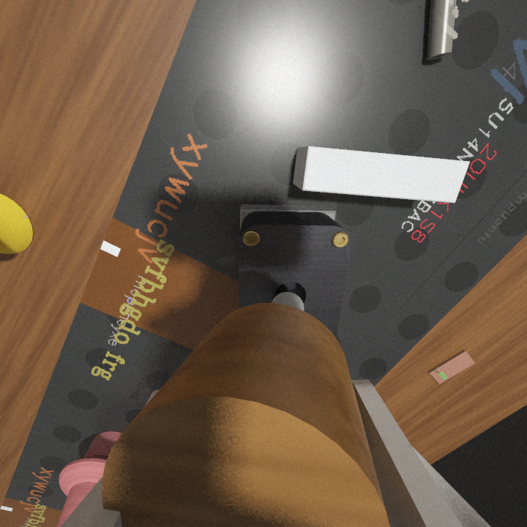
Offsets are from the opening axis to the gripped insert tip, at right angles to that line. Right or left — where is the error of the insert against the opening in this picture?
Left

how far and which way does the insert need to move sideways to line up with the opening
2.1 mm right

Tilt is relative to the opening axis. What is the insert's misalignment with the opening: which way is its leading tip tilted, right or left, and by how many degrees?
Right, 8 degrees

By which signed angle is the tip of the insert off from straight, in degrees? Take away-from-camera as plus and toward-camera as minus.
+15°

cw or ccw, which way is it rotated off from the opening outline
ccw

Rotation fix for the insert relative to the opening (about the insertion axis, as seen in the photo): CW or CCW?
CW

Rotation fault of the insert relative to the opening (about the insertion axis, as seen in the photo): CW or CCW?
CCW
